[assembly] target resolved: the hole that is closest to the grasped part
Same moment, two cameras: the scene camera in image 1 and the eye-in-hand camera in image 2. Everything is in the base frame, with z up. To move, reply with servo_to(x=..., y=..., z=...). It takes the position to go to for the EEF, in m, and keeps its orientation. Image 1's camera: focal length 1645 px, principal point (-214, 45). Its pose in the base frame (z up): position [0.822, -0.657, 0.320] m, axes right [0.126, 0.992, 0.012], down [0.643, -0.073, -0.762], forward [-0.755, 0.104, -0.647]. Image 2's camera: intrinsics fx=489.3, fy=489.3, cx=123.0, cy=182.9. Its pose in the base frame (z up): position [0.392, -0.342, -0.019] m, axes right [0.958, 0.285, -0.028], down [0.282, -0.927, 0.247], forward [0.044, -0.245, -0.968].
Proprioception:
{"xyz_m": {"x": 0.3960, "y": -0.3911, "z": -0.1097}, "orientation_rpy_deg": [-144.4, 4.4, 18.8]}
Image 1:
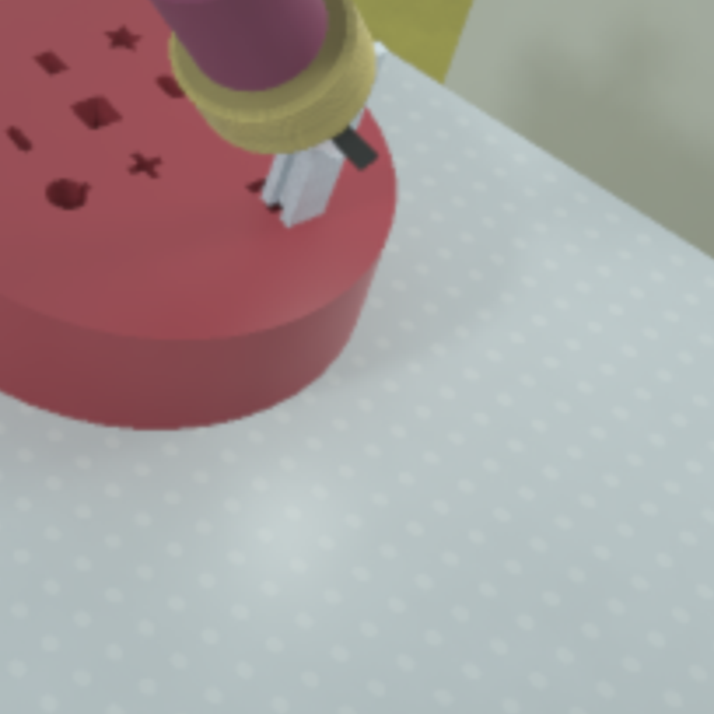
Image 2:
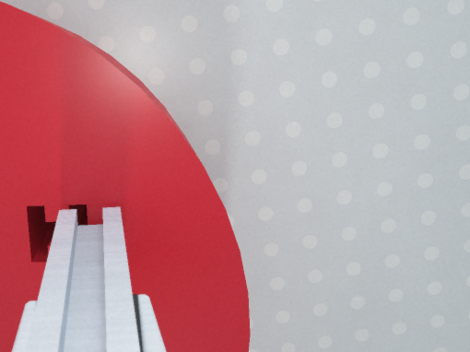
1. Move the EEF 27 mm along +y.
servo_to(x=0.3960, y=-0.3641, z=-0.1097)
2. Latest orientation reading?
[-144.4, 4.4, 18.8]
